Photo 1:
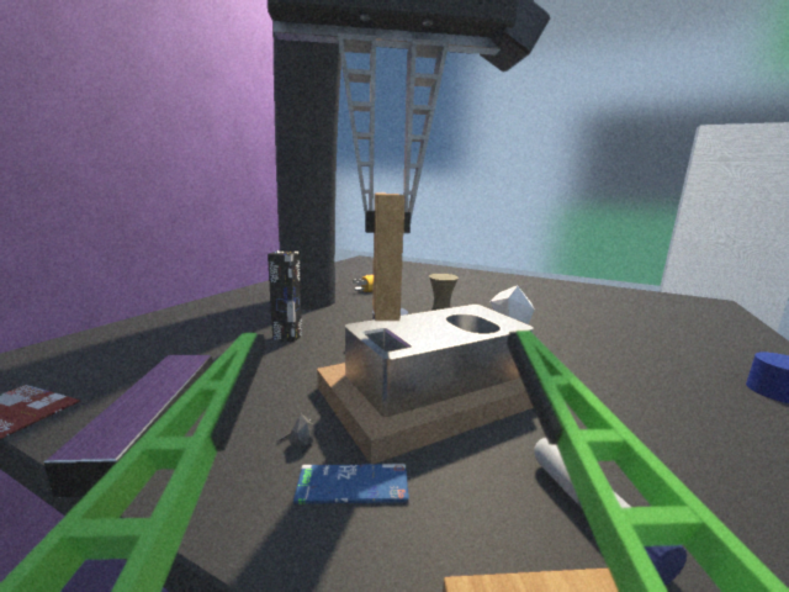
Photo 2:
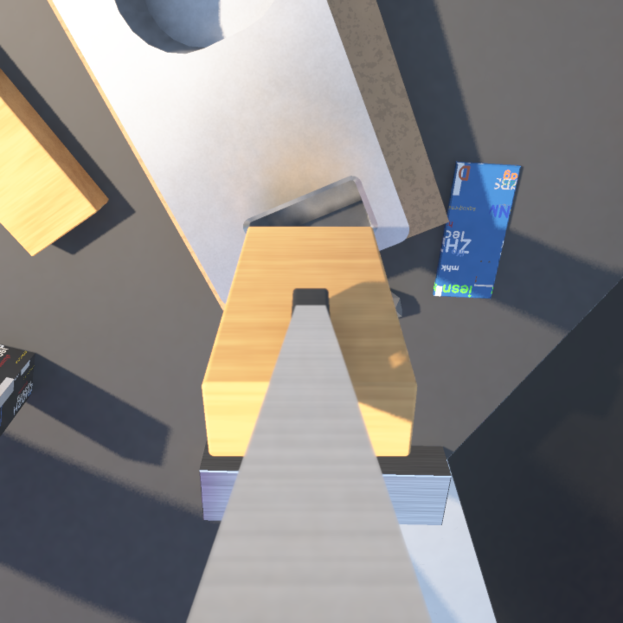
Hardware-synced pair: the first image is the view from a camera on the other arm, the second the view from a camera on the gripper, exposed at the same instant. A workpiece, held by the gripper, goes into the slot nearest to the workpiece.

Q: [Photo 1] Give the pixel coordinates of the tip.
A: (385, 312)
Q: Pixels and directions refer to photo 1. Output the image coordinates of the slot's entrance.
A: (386, 339)
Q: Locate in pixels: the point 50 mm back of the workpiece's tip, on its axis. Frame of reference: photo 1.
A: (387, 242)
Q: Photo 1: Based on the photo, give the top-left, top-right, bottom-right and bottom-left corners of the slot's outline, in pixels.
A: (364, 332), (384, 328), (410, 346), (388, 351)
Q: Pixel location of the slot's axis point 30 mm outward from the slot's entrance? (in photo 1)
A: (387, 299)
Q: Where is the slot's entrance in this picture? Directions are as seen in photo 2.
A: (310, 226)
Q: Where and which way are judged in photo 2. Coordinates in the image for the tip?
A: (310, 252)
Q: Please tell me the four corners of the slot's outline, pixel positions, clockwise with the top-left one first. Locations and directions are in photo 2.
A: (247, 225), (354, 180), (373, 228), (269, 269)
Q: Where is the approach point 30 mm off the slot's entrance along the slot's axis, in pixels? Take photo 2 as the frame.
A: (310, 261)
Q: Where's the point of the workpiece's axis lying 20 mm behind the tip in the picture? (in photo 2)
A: (310, 279)
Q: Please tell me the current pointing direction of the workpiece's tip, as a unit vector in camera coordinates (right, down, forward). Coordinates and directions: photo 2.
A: [0.00, -0.47, 0.88]
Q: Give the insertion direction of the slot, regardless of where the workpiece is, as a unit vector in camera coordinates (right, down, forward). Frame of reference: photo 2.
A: [0.00, -0.47, 0.88]
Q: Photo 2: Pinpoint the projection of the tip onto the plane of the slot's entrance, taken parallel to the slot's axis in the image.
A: (310, 229)
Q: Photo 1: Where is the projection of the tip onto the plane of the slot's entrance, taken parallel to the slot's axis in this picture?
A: (384, 339)
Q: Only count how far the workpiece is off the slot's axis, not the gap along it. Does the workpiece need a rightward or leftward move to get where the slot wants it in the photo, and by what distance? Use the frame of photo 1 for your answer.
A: Rightward, 1 mm
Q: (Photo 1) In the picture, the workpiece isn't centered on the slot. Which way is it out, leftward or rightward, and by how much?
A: Leftward, 1 mm
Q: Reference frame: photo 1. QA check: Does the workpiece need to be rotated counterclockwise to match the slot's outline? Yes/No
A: Yes
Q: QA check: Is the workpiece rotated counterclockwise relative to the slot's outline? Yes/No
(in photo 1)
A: No
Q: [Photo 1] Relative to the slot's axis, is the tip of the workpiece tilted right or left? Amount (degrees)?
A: 0°
